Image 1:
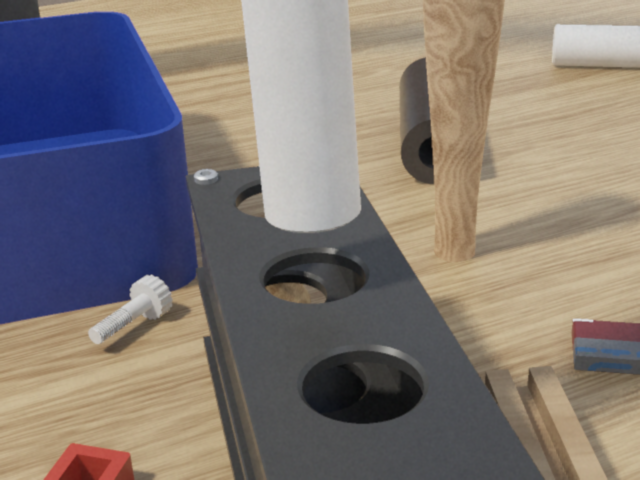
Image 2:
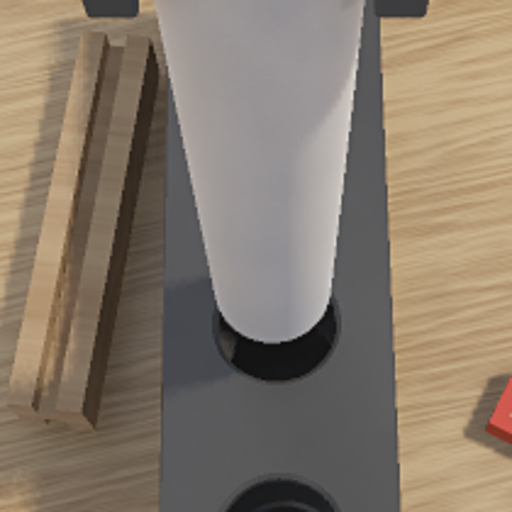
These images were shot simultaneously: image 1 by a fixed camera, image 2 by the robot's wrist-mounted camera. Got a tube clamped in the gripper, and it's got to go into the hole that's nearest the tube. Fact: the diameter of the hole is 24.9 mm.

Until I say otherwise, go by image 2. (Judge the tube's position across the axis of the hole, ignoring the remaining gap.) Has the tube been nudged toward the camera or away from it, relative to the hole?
Away from it
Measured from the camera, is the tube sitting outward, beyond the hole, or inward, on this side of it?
Outward
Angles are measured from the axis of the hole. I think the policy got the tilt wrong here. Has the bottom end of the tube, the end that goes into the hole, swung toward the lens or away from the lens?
away
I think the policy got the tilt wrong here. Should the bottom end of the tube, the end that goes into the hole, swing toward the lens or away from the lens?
toward
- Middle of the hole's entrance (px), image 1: (314, 274)
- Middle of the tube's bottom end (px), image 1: (313, 214)
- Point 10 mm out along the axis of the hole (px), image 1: (312, 237)
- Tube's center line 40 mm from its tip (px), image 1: (298, 45)
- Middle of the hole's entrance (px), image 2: (276, 322)
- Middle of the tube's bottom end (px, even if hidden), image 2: (272, 287)
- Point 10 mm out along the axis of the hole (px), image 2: (274, 306)
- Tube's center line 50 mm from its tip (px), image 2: (268, 192)
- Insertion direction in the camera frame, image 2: [0.03, 0.30, 0.95]
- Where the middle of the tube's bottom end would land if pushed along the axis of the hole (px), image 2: (276, 316)
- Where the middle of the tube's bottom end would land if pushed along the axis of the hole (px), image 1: (315, 276)
